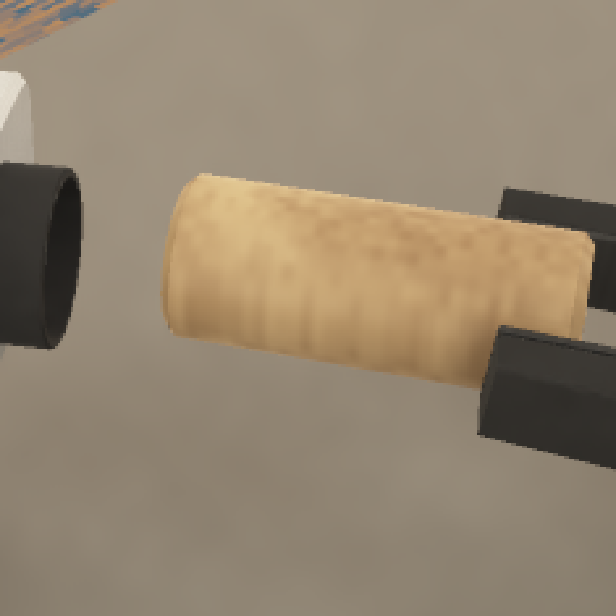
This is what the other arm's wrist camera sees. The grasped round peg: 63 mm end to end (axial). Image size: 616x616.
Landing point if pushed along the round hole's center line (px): (61, 241)
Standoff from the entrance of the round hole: 19.4 mm

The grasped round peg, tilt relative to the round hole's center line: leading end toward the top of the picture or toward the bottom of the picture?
Up

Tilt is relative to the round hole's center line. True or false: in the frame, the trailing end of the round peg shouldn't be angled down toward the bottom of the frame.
True
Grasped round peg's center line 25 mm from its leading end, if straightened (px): (337, 268)
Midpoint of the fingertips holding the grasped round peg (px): (492, 304)
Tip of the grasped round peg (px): (180, 253)
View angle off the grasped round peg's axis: 77 degrees

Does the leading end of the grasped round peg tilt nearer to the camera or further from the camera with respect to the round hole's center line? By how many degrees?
Further, 5 degrees

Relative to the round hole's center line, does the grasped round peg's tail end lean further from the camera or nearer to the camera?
Nearer
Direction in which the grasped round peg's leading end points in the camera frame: [-0.96, -0.14, 0.24]
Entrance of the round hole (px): (63, 258)

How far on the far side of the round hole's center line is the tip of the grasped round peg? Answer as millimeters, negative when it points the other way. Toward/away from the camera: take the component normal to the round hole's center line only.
-3.1

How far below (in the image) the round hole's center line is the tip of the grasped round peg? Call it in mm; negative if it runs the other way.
-2.7

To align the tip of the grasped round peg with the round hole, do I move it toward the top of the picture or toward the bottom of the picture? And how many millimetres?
Down, 2.7 mm
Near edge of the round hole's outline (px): (46, 257)
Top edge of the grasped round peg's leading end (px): (191, 182)
